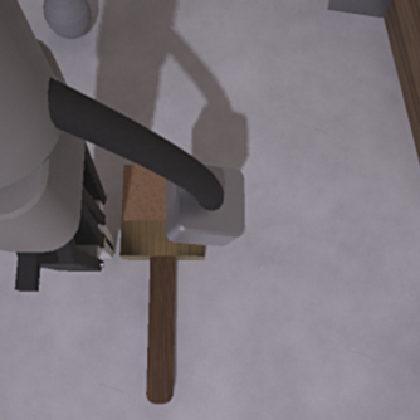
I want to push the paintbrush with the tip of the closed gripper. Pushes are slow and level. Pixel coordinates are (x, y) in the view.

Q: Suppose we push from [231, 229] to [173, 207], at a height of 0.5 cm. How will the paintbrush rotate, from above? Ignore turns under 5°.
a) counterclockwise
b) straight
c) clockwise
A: a
